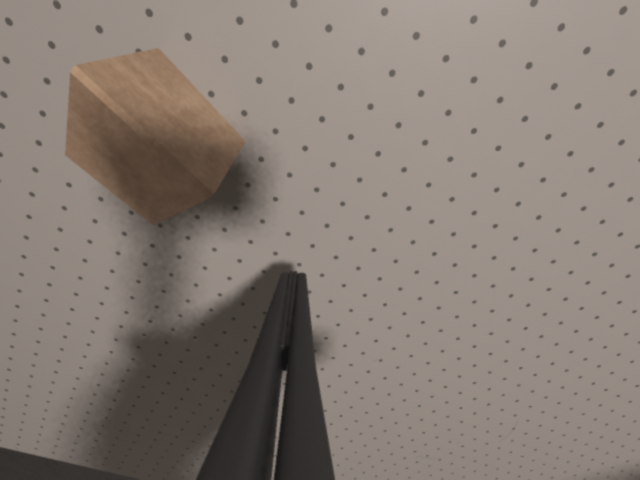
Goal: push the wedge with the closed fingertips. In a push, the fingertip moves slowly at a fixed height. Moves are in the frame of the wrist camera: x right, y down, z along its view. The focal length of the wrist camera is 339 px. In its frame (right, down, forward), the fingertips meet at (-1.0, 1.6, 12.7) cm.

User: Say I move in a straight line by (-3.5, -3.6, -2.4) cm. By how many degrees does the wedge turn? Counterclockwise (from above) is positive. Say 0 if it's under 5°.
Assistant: 0
